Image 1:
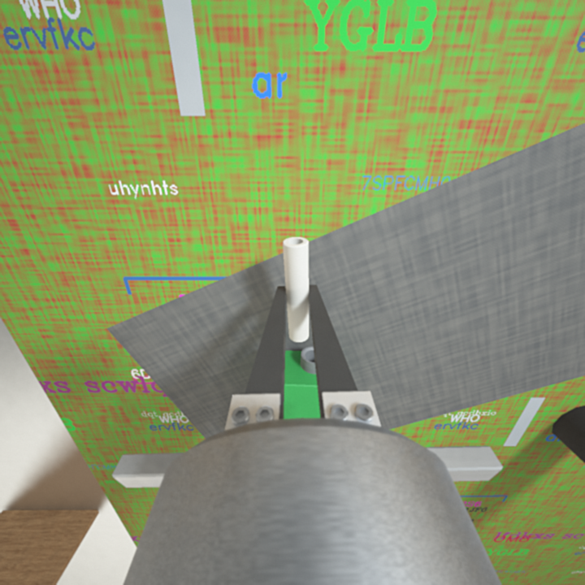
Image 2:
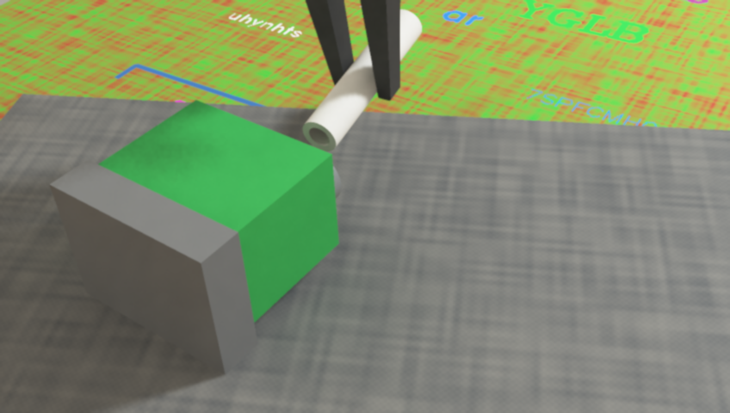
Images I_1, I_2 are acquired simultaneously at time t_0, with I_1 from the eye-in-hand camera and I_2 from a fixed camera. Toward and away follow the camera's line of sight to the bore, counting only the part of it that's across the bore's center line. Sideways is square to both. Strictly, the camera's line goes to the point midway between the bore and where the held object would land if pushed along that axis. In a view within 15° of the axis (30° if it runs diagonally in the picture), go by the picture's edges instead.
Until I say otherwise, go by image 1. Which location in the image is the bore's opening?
[314, 354]
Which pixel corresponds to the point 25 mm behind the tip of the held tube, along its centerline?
[297, 307]
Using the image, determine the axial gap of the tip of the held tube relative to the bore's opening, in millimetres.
18
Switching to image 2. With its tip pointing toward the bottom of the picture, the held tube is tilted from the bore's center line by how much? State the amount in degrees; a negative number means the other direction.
11
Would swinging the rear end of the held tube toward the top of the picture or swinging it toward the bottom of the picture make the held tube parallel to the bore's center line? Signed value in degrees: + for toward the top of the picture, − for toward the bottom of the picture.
-11
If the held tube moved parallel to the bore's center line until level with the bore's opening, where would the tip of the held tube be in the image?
[288, 161]
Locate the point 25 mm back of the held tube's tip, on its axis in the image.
[352, 94]
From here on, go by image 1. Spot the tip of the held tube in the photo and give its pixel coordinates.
[298, 334]
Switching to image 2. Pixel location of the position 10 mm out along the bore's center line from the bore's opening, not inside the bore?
[335, 160]
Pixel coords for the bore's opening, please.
[318, 175]
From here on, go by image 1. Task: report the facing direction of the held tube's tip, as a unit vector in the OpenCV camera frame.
[0.04, 0.83, 0.56]
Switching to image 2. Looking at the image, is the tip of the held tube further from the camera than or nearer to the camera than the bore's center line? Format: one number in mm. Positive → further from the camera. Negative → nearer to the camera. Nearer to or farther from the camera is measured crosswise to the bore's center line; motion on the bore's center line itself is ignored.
8
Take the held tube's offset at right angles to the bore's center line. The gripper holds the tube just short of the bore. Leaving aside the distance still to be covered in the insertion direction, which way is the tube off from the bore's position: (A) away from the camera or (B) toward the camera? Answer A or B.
A
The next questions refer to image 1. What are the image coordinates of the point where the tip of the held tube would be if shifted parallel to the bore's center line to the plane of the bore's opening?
[297, 354]
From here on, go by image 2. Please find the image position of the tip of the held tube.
[319, 136]
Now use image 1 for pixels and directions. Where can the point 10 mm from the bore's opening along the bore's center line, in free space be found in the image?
[315, 343]
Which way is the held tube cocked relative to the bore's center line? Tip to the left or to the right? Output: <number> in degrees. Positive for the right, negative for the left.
5
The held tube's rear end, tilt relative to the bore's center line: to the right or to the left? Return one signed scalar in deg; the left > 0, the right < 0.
5
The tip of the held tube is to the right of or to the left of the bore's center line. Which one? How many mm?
13 mm left
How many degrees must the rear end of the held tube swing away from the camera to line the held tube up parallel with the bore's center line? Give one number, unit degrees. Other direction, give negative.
11
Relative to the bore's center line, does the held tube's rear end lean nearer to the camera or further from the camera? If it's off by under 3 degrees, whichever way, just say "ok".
nearer
